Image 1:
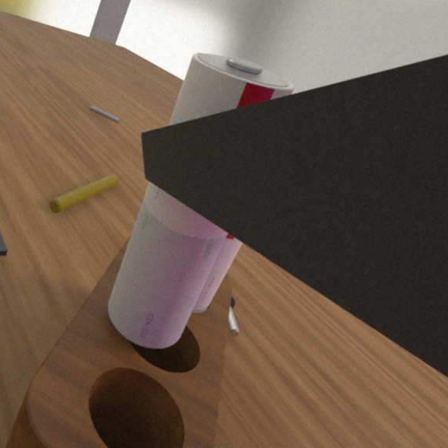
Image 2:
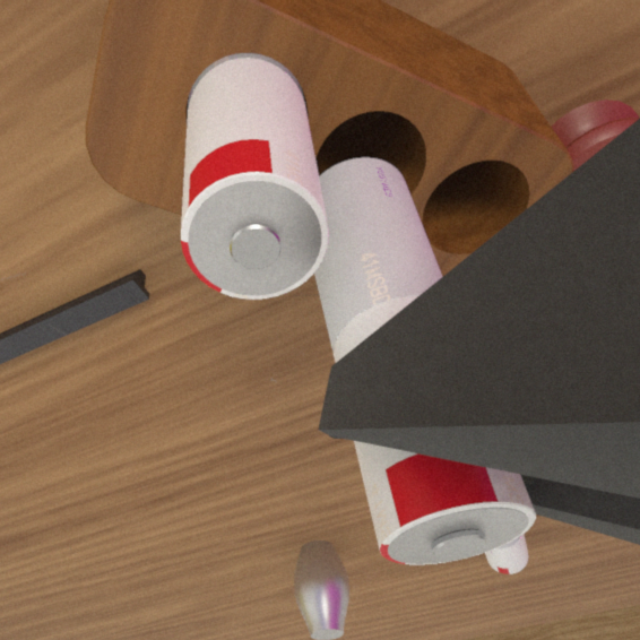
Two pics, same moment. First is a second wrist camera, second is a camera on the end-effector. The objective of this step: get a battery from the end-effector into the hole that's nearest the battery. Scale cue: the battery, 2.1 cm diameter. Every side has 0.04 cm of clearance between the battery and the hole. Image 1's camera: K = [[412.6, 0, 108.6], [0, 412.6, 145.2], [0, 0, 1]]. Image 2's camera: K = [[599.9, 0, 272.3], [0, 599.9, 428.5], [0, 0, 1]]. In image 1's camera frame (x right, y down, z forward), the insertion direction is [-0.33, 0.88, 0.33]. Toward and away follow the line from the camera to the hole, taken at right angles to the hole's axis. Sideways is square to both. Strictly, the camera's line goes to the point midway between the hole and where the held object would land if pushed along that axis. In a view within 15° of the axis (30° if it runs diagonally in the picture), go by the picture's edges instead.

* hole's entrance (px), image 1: (162, 336)
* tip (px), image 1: (145, 315)
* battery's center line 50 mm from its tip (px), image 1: (208, 154)
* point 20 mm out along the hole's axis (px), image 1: (191, 279)
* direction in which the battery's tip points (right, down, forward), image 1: [-0.25, 0.88, 0.41]
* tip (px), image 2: (353, 205)
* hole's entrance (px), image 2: (369, 168)
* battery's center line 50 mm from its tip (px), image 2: (419, 416)
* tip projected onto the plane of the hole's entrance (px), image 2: (351, 196)
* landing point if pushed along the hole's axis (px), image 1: (141, 323)

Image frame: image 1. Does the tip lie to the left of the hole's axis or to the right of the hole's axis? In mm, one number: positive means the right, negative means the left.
-6.5

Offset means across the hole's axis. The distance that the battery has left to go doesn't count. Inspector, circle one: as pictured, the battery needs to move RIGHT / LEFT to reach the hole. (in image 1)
Right

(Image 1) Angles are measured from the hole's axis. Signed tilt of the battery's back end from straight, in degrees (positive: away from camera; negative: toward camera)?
-6.0°

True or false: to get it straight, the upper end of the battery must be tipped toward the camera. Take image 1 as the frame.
False
